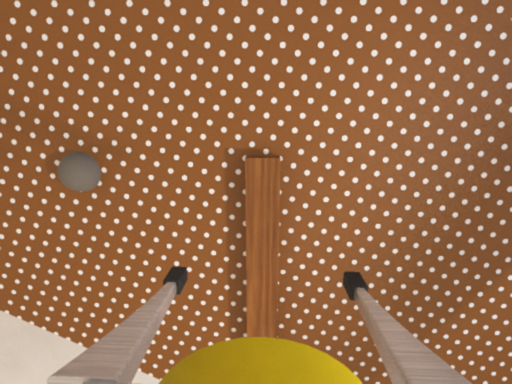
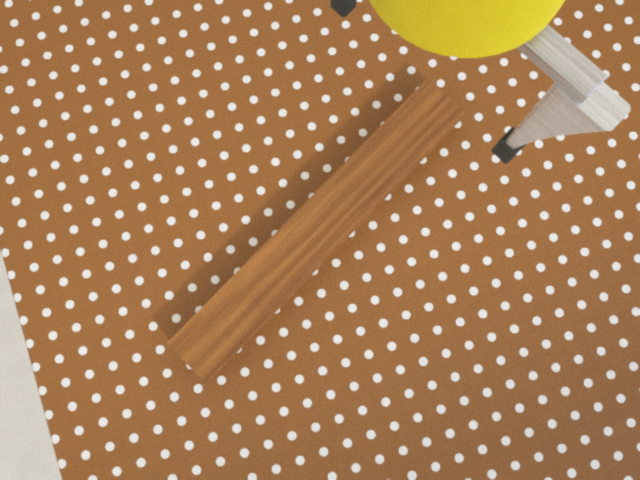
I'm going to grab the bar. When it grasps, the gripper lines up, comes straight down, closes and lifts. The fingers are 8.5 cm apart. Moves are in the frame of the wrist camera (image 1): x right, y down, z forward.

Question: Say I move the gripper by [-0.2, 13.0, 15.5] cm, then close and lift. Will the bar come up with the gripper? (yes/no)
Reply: yes

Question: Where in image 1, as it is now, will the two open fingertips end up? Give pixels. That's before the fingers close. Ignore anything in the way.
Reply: [219, 354] and [298, 357]

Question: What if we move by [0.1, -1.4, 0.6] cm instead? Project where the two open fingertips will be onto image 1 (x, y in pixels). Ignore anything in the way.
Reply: [191, 246] and [340, 250]

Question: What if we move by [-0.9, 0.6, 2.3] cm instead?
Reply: [181, 272] and [317, 276]

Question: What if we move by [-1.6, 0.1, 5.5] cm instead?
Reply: [183, 254] and [299, 258]

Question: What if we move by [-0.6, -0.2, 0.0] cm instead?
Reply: [177, 269] and [332, 274]
